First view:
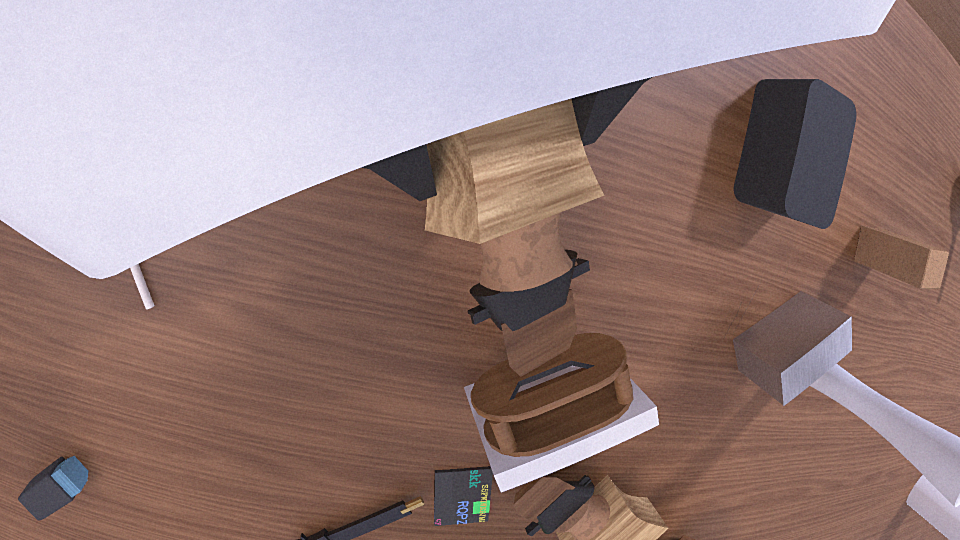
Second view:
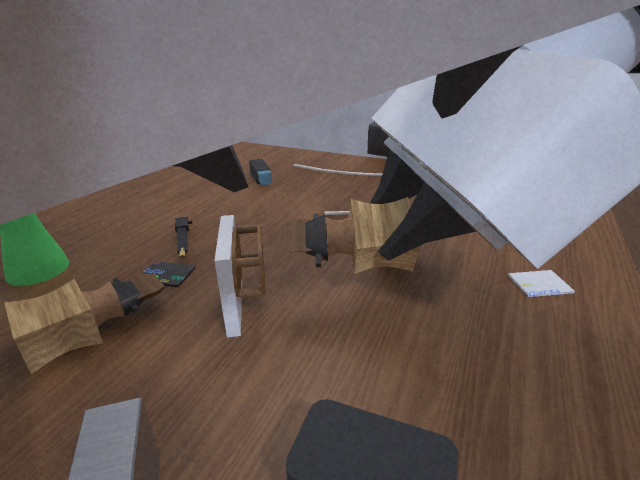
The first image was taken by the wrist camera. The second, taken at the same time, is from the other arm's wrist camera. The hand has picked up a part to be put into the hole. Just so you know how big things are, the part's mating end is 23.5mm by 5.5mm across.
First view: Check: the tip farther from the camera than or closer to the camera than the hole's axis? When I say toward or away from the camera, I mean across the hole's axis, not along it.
closer

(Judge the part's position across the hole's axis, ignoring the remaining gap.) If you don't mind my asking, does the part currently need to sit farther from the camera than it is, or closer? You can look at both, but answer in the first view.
farther

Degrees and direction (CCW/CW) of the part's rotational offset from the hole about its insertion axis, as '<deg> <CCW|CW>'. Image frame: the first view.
22.6 CCW

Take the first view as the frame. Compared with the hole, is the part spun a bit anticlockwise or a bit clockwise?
anticlockwise

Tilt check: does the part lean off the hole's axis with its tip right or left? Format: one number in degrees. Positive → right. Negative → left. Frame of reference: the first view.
-6.0

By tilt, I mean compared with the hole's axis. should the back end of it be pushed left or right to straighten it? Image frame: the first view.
left
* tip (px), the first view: [541, 359]
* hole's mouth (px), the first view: [548, 377]
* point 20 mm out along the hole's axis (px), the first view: [531, 319]
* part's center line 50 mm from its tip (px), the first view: [508, 175]
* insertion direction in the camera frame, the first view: [0.30, 0.89, 0.35]
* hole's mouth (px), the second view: [262, 253]
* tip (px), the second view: [281, 238]
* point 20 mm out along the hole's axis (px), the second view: [297, 250]
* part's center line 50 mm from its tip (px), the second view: [367, 235]
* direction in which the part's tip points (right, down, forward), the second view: [-1.00, 0.04, -0.03]
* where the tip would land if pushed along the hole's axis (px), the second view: [261, 240]
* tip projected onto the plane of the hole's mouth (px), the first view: [550, 392]
